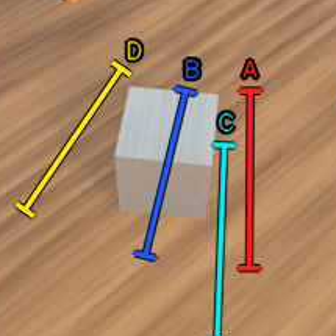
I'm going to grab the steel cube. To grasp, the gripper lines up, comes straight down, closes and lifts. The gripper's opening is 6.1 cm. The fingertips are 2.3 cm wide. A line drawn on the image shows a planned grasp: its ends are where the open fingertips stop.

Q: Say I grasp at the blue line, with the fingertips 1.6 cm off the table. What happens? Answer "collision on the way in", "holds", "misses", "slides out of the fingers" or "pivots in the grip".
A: holds
